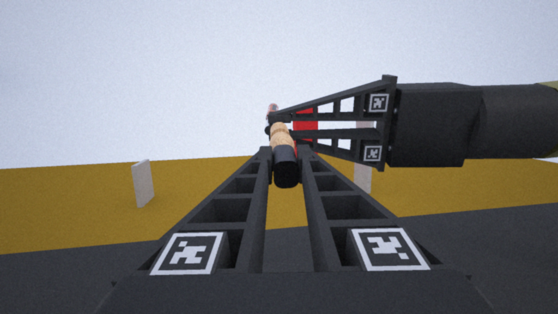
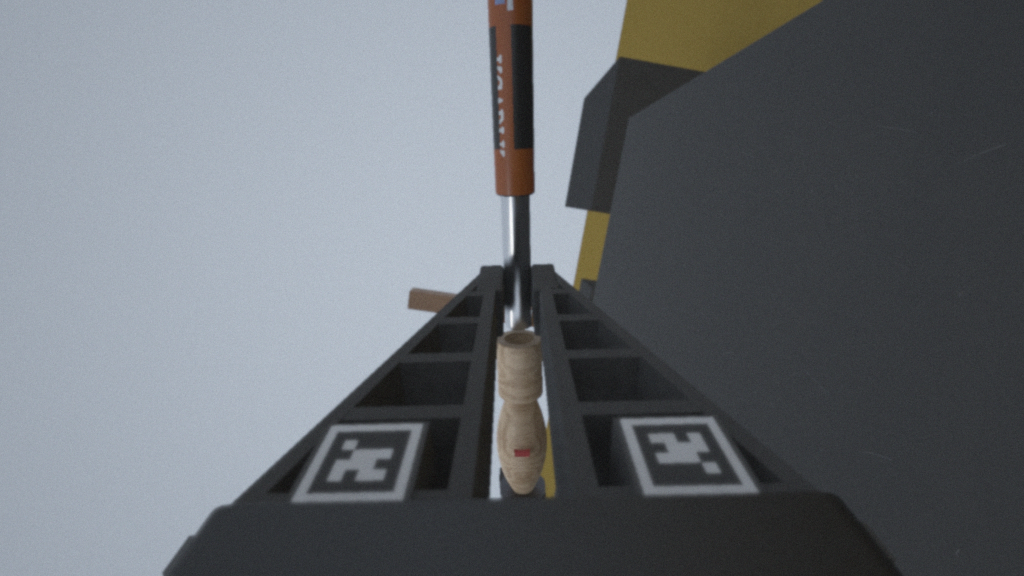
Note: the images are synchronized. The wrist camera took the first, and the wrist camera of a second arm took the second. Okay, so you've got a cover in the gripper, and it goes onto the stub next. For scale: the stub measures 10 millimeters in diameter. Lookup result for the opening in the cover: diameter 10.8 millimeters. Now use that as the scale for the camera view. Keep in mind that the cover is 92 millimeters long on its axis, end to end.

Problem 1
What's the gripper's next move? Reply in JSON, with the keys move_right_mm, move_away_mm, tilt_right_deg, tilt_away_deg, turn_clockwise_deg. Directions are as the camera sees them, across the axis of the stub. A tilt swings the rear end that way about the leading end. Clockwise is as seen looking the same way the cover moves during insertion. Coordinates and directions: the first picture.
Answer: {"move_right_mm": -9.0, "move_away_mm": 1.2, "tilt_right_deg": -3, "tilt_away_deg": 0, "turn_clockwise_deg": 0}
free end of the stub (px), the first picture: (269, 130)
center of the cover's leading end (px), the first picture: (279, 130)
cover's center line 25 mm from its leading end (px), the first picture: (280, 139)
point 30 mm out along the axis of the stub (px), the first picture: (268, 140)
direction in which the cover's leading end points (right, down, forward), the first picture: [-0.04, -0.38, 0.92]
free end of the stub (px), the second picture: (518, 324)
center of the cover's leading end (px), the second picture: (519, 338)
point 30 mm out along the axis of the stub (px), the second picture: (520, 392)
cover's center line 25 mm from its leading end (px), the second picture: (520, 399)
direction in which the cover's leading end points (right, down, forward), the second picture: [-0.03, -0.96, -0.29]
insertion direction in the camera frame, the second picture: [-0.03, -0.94, -0.35]
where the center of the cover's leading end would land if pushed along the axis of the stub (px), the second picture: (519, 335)
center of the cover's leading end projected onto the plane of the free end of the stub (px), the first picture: (279, 130)
